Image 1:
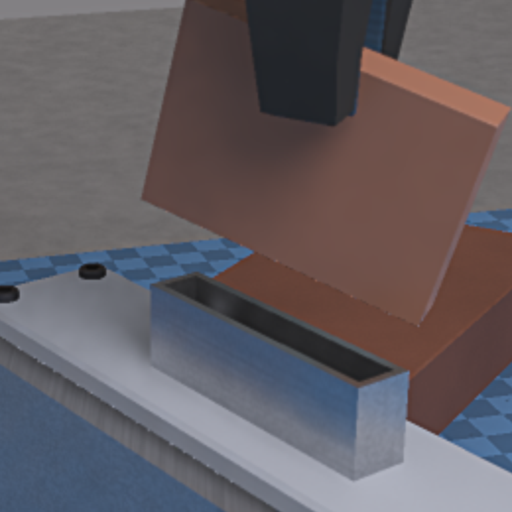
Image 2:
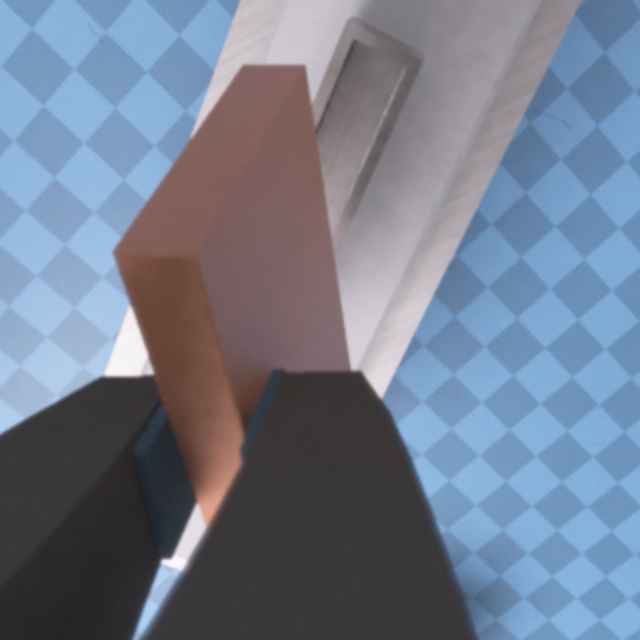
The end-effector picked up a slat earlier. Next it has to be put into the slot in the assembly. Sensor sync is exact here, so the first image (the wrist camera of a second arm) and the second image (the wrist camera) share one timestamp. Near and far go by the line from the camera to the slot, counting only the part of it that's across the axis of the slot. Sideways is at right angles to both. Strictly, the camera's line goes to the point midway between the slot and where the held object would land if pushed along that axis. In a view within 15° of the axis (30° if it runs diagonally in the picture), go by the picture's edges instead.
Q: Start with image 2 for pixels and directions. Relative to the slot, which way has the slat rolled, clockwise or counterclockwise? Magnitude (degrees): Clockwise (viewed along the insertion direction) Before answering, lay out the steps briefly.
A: Across its leading end, its midline runs from (283, 265) to (336, 266)
Matched to the slot, that would run from (284, 254) to (335, 277)
So it's rolled about 28° counterclockwise
Answer: Counterclockwise, 28°
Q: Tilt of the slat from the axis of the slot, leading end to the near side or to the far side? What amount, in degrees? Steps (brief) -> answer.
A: If it were straight, the slat would be seen about 17° from end-on
It's seen about 36° from end-on
Its tail end leans 36 - 17 = 19° to the far side, so its leading end points to the near side
Answer: Near side, 19°
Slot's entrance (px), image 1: (270, 324)
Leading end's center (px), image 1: (283, 252)
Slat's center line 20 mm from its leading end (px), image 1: (315, 149)
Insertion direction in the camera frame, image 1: [0.02, 0.91, 0.41]
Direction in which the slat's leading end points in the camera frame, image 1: [-0.17, 0.74, 0.64]
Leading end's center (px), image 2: (309, 266)
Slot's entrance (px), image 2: (302, 233)
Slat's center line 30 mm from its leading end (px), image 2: (243, 428)
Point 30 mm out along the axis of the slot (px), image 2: (272, 300)
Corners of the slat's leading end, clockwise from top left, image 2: (243, 63), (306, 63), (359, 417), (312, 414)
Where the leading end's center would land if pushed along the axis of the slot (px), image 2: (318, 242)
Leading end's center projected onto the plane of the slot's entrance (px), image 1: (281, 321)
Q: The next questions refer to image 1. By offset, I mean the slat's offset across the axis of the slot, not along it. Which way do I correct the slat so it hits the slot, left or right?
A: left
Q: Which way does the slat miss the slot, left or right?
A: right
